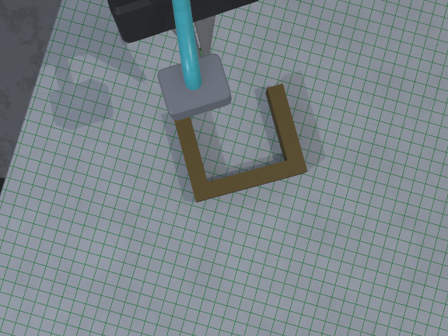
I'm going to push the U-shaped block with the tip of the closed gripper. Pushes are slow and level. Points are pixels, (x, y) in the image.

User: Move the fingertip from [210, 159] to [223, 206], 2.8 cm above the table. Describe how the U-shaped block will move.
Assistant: It slides, and turns counterclockwise by about 20° (seen from above).
